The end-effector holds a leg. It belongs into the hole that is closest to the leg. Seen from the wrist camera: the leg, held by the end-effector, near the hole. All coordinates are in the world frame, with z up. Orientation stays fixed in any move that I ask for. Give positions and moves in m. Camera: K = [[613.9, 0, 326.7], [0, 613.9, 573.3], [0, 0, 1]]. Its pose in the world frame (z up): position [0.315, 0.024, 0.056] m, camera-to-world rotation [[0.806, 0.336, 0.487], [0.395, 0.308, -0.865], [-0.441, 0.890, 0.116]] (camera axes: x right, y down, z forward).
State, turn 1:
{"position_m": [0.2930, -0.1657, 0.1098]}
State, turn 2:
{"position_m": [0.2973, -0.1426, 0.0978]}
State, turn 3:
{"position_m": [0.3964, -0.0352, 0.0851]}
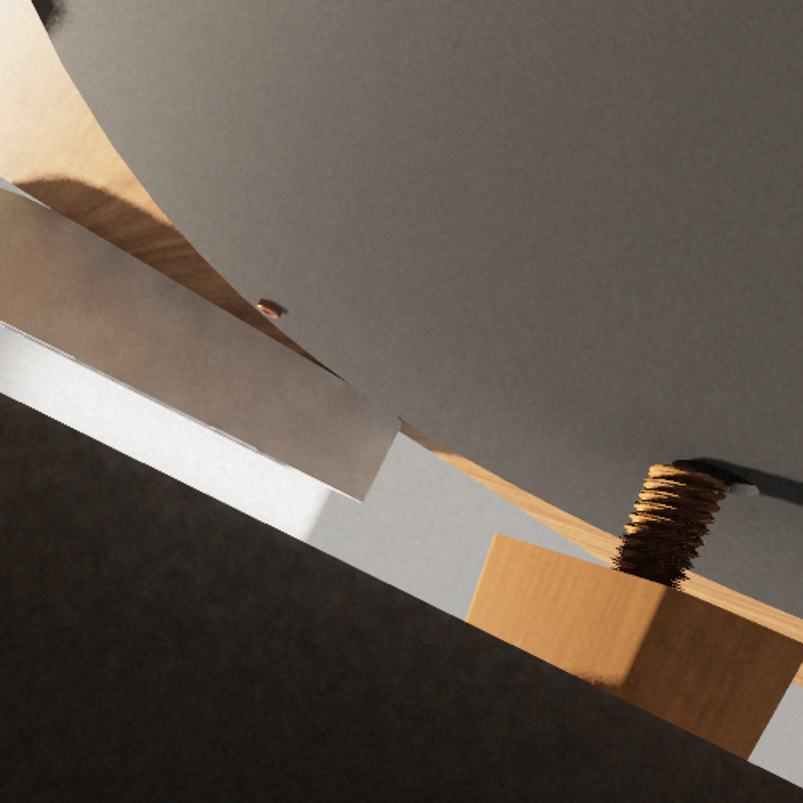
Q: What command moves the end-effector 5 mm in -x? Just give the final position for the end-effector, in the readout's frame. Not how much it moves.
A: [0.3914, -0.0352, 0.0851]
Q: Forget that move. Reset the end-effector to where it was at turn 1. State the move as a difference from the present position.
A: [-0.1034, -0.1305, 0.0247]
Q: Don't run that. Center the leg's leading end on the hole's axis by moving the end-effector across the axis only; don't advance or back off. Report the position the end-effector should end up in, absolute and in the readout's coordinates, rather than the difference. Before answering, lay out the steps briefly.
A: Now at [0.3964, -0.0352, 0.0851]
Move by [0.0039, 0.0005, 0.0000]
x: 0.3964 + 0.0039 = 0.4003
y: -0.0352 + 0.0005 = -0.0347
z: 0.0851 + 0.0000 = 0.0851
=> [0.4003, -0.0347, 0.0851]
